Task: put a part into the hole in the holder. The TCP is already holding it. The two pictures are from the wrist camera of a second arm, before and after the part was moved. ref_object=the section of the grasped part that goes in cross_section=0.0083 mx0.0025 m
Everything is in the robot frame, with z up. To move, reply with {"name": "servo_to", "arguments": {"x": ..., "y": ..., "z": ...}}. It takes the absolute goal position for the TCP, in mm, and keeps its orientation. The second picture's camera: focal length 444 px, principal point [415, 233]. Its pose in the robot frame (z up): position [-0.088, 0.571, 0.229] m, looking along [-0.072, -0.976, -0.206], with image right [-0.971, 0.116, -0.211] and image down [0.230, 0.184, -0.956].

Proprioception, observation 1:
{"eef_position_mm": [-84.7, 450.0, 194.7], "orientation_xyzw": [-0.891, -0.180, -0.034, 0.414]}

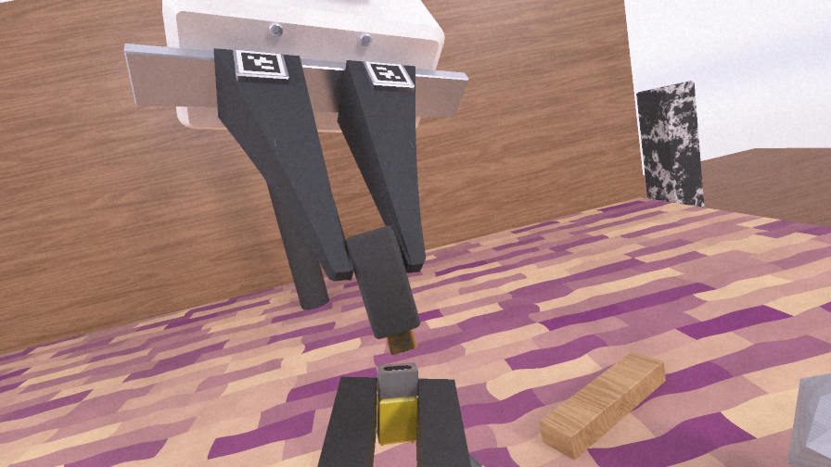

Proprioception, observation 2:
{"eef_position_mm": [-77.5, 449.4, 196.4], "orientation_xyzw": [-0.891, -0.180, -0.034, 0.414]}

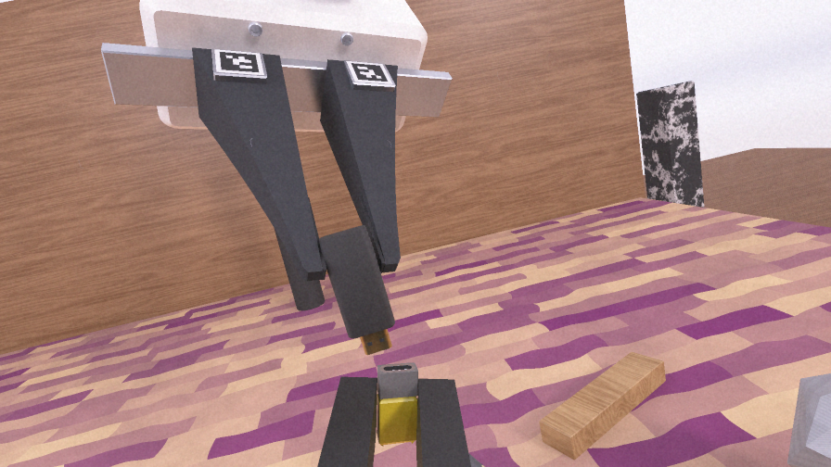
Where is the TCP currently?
[-77.5, 449.4, 196.4]

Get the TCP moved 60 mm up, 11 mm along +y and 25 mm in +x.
{"name": "servo_to", "arguments": {"x": -52.5, "y": 460.4, "z": 256.4}}
